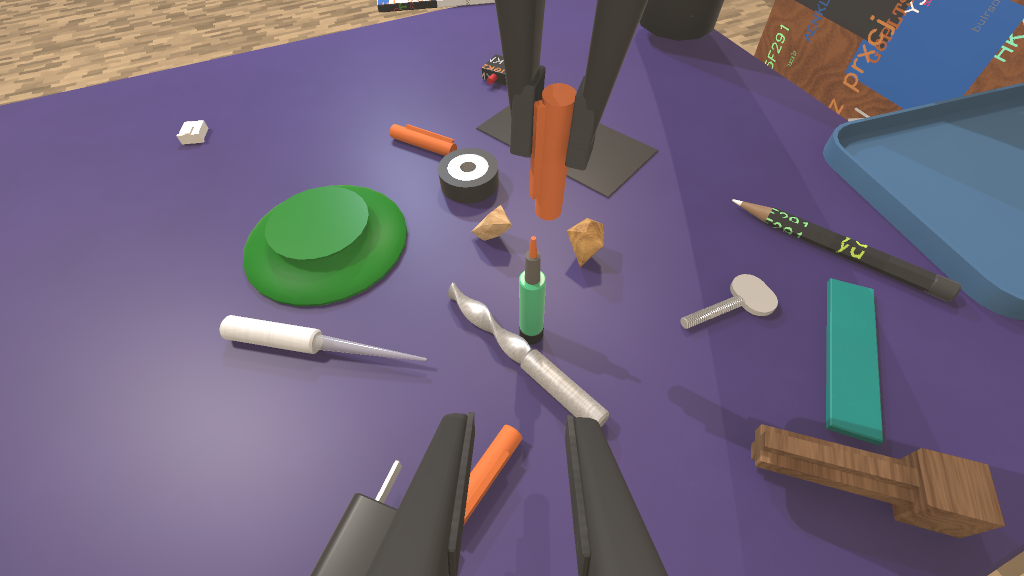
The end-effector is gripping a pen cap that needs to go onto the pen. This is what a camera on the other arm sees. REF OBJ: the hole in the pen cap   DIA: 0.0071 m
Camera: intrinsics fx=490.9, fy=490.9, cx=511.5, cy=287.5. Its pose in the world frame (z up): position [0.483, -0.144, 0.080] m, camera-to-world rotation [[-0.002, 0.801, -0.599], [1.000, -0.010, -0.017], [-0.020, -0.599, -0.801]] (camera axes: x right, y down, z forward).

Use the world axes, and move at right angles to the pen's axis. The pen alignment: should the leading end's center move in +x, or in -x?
-x

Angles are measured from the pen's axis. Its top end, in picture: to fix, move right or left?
left

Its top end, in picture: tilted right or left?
right

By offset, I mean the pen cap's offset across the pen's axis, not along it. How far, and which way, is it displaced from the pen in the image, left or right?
4.9 mm right

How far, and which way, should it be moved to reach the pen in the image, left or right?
4.9 mm left

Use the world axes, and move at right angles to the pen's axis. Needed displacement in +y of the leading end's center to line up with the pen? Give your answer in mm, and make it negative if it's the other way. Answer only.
-4.9

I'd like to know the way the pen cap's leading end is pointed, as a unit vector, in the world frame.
[-0.11, -0.02, -0.99]

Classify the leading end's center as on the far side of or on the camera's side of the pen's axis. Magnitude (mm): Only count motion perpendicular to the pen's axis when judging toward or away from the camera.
Camera's side, 0.7 mm

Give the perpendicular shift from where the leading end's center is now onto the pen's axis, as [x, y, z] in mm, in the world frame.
[-1.0, -4.9, 0.0]

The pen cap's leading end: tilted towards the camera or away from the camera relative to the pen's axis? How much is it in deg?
Away, 6.1 deg

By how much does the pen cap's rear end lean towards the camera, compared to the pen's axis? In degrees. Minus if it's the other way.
6.1

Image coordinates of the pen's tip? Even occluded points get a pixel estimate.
(533, 238)

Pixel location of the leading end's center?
(548, 210)

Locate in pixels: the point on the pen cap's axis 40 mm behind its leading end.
(557, 117)

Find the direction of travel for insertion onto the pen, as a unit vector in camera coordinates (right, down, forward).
[0.02, 0.60, 0.80]

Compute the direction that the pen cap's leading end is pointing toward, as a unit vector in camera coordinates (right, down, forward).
[0.00, 0.51, 0.86]

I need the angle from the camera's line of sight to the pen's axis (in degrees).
42.6 deg

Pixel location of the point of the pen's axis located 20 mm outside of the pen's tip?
(534, 198)

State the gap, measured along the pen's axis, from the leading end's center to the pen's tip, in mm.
15.2 mm

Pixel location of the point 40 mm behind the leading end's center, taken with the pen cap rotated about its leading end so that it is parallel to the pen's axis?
(553, 108)

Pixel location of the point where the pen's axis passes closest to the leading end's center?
(534, 208)

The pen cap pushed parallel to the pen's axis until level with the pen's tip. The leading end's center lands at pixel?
(546, 239)
